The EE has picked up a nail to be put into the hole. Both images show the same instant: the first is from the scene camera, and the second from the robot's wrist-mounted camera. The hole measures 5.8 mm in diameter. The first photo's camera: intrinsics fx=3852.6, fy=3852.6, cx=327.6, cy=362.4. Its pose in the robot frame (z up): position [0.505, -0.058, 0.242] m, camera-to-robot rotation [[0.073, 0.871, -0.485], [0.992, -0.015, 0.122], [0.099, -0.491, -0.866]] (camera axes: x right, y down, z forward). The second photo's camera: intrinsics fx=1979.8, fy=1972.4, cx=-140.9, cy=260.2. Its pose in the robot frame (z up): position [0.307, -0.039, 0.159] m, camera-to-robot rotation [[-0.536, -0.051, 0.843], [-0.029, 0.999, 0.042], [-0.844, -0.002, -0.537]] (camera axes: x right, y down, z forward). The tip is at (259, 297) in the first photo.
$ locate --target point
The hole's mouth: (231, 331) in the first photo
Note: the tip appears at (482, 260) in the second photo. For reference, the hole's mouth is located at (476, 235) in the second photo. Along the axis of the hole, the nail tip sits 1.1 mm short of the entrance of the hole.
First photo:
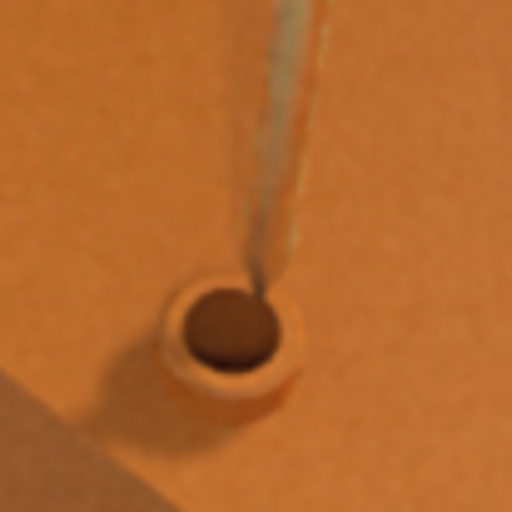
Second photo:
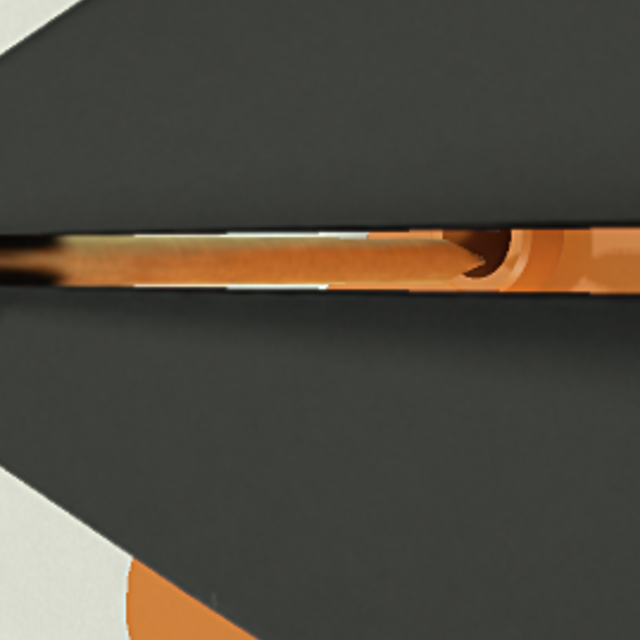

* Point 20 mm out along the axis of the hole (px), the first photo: (261, 141)
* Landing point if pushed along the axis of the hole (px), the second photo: (493, 260)
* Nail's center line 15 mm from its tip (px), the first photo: (282, 144)
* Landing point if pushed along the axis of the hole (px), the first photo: (258, 307)
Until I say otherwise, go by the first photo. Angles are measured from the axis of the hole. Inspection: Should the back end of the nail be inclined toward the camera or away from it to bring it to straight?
The back end should be inclined 3° toward the camera.
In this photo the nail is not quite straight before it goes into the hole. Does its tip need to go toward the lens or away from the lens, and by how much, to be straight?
Away from the lens, 3°
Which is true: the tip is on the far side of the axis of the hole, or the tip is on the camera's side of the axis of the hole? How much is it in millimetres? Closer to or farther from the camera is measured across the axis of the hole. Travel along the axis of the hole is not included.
1.8 mm to the far side
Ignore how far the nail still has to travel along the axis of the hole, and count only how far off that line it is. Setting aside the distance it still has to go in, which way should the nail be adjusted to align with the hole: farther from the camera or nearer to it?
Nearer
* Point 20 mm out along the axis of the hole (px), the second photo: (258, 233)
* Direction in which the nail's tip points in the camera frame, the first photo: [-0.10, 0.53, 0.84]
